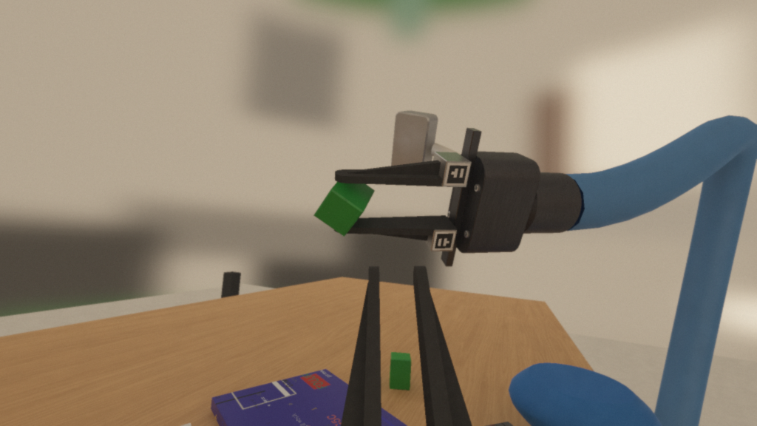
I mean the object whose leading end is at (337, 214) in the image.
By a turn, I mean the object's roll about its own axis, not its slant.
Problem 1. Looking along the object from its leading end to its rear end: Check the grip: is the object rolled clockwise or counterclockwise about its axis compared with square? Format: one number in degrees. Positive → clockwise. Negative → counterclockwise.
30

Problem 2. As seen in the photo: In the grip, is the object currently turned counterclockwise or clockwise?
clockwise

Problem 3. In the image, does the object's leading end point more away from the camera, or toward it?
toward
